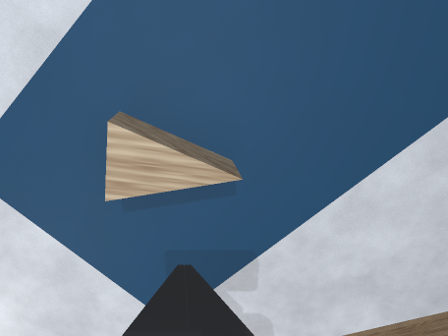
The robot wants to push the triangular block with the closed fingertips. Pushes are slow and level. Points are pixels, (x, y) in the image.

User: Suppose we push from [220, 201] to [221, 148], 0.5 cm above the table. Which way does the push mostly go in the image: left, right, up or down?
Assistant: up

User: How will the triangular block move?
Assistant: It slides, and turns counterclockwise by about 30° (seen from above).
